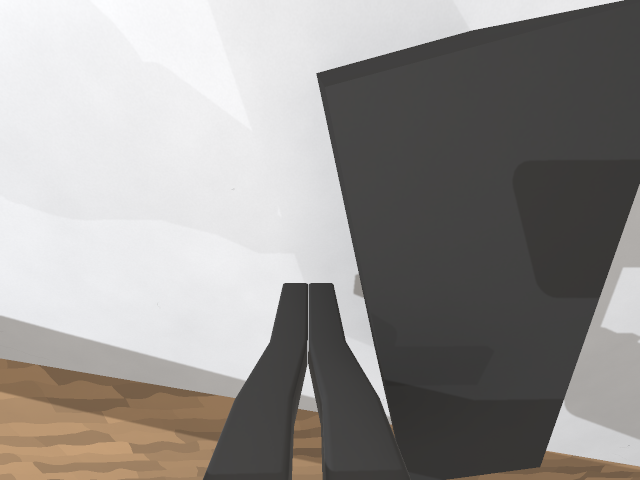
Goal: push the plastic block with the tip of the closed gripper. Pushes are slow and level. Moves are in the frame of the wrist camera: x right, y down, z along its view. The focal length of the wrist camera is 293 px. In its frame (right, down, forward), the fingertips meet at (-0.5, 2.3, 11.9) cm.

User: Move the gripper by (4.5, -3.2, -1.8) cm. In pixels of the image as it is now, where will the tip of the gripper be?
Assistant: (436, 214)

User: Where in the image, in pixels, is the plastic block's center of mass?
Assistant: (434, 282)

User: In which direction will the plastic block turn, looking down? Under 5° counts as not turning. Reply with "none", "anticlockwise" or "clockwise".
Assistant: clockwise

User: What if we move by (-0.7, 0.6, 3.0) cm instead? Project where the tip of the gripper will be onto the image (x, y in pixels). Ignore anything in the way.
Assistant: (296, 295)
